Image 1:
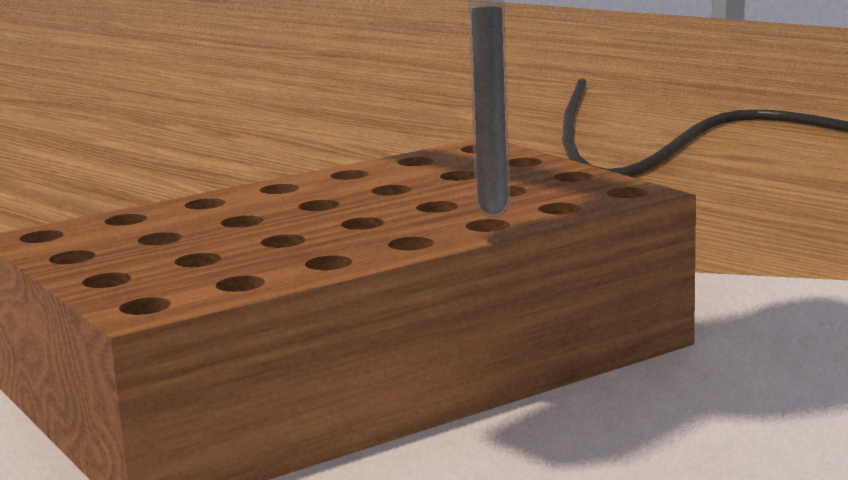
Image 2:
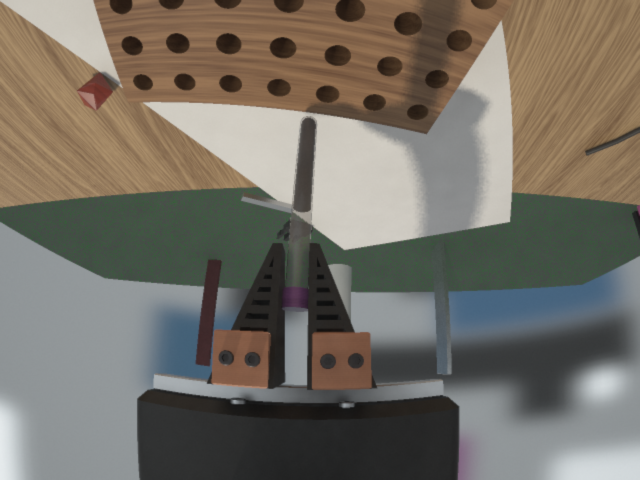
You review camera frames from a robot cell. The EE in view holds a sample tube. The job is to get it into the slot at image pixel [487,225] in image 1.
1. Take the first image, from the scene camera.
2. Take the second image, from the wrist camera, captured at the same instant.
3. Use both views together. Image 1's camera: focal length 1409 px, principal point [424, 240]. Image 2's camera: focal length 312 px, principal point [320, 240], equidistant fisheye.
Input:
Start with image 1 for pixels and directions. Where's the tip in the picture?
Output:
[493, 216]
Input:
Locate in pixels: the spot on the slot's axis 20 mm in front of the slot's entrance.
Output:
[485, 147]
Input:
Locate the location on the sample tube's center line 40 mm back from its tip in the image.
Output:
[488, 51]
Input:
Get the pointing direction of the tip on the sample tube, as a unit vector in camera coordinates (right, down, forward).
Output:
[0.05, 0.96, 0.29]
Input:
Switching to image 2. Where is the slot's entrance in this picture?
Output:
[327, 94]
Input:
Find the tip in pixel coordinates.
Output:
[309, 118]
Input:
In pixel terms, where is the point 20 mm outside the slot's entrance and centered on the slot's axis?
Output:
[326, 124]
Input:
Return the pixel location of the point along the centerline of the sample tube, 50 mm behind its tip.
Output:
[302, 208]
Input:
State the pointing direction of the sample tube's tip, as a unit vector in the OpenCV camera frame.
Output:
[0.04, -0.92, 0.38]
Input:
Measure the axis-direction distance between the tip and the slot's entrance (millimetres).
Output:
6.1 mm
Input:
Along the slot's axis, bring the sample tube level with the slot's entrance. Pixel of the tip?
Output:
[309, 109]
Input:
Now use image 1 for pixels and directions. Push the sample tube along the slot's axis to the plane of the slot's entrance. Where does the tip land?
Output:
[494, 241]
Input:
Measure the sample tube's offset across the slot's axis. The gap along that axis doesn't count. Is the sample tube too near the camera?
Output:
Yes
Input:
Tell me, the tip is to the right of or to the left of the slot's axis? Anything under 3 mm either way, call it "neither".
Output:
neither
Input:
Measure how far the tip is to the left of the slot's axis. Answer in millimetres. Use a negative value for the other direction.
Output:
-1.4
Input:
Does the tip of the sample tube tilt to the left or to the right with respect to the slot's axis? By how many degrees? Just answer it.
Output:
0°
